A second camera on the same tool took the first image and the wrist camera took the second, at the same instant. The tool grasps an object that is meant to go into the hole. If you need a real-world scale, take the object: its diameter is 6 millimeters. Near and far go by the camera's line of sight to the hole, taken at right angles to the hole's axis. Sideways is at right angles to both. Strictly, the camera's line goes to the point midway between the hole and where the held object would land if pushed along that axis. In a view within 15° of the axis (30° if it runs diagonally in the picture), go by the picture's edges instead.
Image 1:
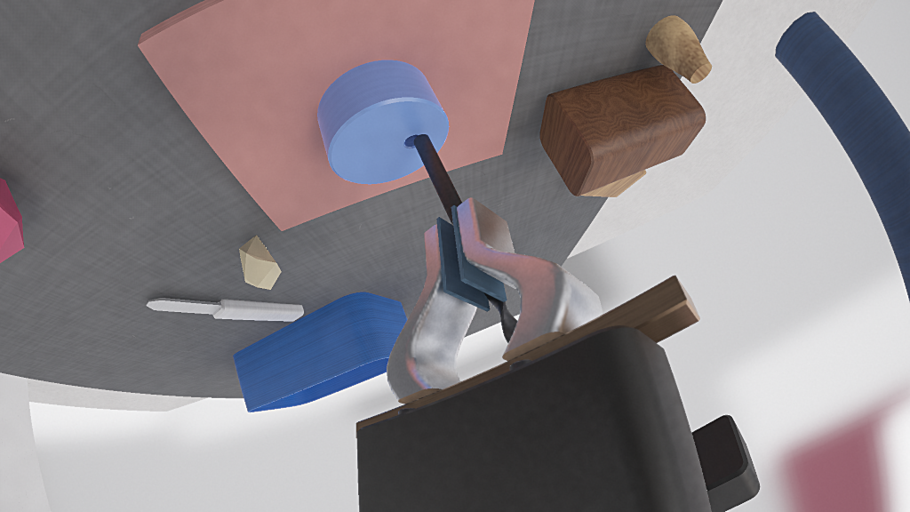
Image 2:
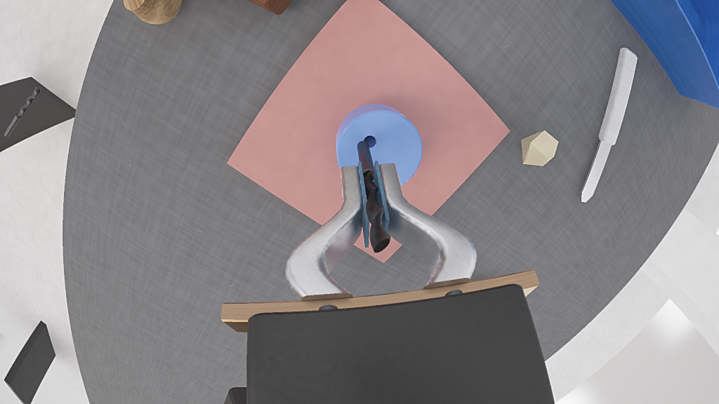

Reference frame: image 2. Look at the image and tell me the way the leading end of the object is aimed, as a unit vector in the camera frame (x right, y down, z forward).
[-0.05, -0.49, 0.87]
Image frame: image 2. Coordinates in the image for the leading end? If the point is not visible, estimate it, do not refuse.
(362, 145)
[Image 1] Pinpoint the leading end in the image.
(420, 138)
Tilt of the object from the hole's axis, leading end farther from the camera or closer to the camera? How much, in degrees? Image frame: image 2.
closer, 1 degree
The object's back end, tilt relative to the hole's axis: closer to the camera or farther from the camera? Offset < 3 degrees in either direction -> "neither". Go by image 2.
neither
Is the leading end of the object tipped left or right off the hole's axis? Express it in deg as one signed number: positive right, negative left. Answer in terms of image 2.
3
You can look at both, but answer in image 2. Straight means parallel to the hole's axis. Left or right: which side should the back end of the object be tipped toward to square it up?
Right
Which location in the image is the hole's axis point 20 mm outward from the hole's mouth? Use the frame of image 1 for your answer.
(431, 183)
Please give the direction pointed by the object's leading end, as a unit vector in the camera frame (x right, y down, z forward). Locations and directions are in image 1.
[-0.38, -0.85, 0.37]
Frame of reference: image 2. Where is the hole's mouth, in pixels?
(370, 142)
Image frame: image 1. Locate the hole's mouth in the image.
(413, 141)
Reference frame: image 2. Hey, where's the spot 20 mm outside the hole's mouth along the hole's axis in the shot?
(375, 154)
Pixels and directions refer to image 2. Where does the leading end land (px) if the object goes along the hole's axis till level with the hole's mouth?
(362, 144)
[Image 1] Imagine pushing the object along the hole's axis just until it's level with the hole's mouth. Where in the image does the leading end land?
(418, 134)
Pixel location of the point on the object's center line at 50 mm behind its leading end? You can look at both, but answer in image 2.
(371, 190)
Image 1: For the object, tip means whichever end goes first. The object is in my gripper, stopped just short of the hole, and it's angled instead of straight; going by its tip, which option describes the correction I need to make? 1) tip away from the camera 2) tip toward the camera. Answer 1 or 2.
2
